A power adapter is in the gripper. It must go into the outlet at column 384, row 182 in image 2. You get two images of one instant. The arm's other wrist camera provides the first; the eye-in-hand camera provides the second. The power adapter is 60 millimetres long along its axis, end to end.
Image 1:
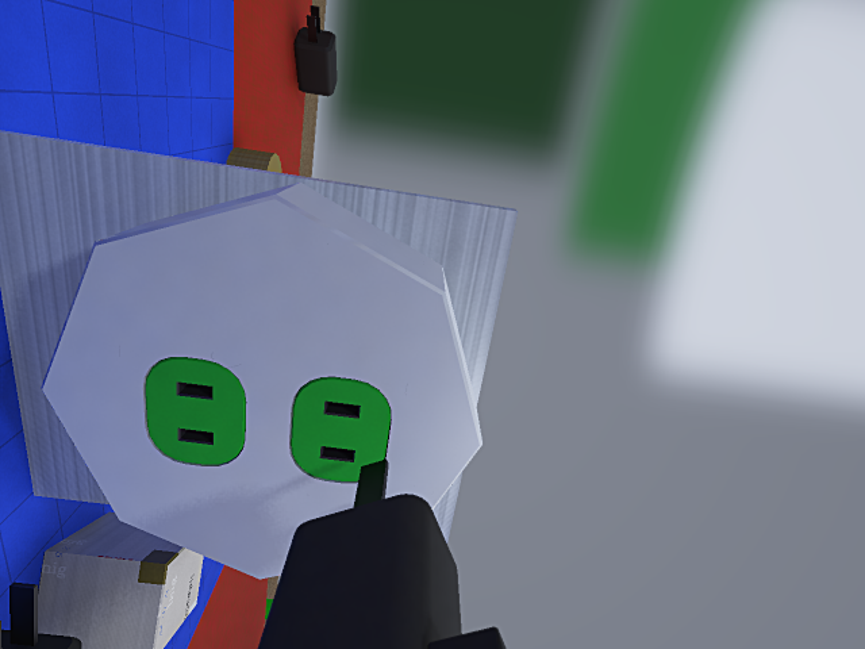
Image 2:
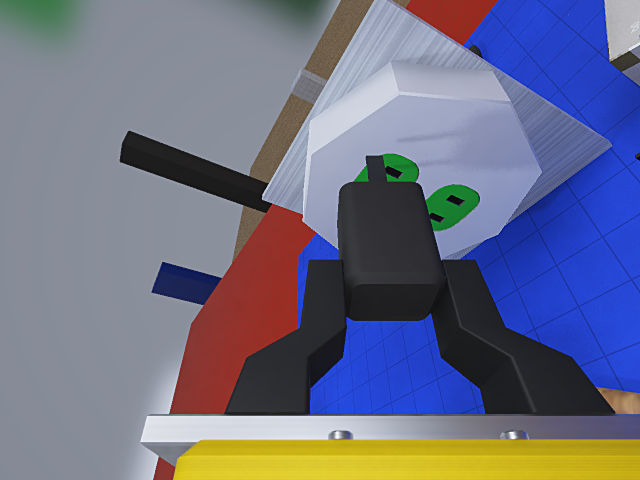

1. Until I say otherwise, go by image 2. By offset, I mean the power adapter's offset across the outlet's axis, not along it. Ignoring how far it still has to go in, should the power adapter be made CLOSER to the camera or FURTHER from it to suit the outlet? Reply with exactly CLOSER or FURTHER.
FURTHER
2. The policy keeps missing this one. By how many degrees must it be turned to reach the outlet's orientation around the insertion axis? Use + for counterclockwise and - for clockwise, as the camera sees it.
-27.8°
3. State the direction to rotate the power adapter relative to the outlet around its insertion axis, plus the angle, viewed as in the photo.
clockwise, 27.8°
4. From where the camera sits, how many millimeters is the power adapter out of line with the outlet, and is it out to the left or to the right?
3.9 mm, to the left
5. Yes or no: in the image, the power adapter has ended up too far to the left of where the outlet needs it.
Yes
